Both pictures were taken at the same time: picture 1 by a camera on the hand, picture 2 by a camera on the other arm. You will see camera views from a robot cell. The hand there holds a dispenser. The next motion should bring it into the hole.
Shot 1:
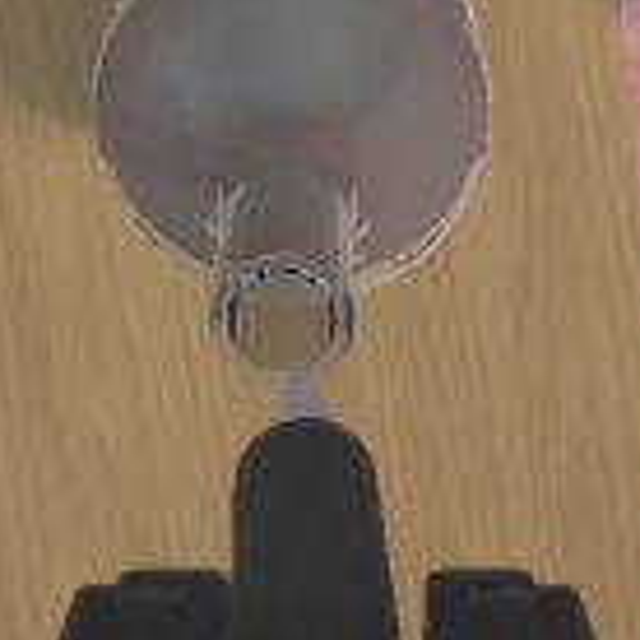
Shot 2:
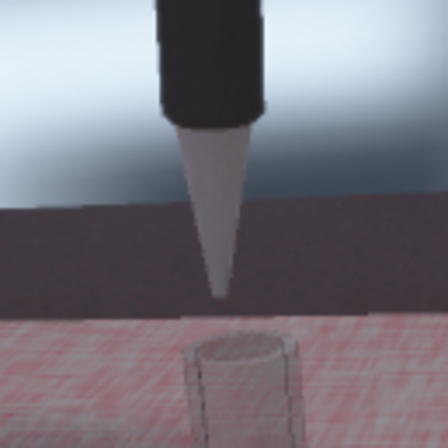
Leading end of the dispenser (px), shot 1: [298, 369]
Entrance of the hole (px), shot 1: [281, 320]
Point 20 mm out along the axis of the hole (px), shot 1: [276, 440]
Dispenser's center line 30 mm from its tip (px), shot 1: [309, 555]
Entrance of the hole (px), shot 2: [240, 346]
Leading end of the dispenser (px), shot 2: [220, 295]
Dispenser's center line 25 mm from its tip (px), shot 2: [211, 68]
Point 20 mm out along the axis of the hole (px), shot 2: [222, 174]
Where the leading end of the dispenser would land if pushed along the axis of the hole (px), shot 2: [225, 351]
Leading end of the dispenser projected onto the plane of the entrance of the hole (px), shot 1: [299, 332]
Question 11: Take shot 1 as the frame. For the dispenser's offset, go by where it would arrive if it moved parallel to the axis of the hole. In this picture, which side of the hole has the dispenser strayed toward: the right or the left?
It has strayed toward the right.
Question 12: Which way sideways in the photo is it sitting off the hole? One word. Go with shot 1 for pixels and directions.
right
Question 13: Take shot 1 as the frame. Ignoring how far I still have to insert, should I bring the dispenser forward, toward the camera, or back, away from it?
I should bring it forward.
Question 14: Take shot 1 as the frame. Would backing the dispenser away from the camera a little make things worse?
Yes
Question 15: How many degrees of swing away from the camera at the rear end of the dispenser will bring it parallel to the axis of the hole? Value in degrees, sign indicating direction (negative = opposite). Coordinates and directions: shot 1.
5
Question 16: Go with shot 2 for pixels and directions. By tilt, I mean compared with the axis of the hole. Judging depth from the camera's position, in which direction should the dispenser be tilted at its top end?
Away from the camera's position
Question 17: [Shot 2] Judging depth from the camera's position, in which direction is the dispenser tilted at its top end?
Toward the camera's position
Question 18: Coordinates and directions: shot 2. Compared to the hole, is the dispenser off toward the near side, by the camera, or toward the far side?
Toward the near side, 1.2 mm.
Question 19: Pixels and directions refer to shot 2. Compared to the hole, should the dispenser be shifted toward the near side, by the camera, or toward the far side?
Toward the far side, 1.2 mm.
